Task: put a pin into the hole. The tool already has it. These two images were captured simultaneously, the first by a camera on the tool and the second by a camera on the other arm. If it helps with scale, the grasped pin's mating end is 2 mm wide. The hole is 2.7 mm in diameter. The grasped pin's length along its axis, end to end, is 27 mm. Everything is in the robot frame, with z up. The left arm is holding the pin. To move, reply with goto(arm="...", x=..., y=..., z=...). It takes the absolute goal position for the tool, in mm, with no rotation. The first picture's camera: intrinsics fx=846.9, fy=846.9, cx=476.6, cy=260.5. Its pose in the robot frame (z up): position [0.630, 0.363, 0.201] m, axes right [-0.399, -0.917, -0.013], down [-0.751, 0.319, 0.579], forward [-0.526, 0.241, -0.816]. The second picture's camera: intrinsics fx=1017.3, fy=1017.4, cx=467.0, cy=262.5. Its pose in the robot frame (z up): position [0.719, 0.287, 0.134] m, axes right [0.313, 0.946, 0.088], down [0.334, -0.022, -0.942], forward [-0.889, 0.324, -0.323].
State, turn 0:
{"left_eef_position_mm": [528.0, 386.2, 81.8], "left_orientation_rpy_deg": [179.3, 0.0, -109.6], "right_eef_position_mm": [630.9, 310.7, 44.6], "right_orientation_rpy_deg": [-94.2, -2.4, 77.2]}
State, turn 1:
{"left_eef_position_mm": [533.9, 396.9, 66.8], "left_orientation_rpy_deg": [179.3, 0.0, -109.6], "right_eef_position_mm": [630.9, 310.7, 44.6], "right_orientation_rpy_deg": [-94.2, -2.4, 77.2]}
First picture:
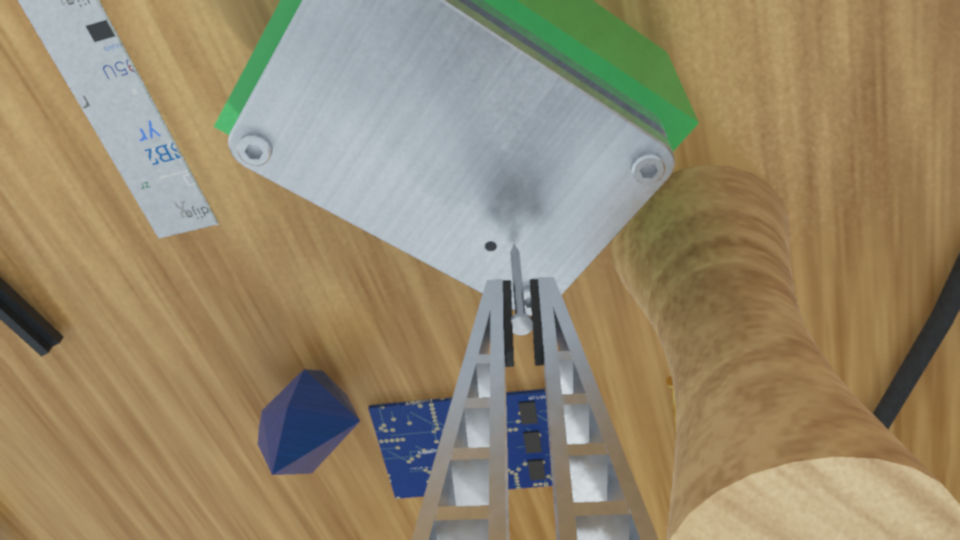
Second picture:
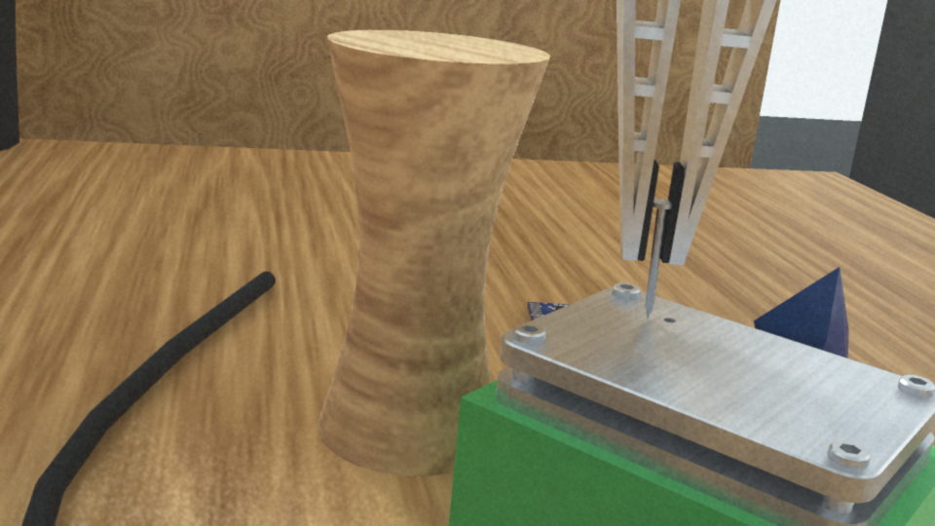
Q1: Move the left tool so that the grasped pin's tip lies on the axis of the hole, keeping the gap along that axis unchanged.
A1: goto(arm="left", x=535.3, y=401.7, z=66.8)
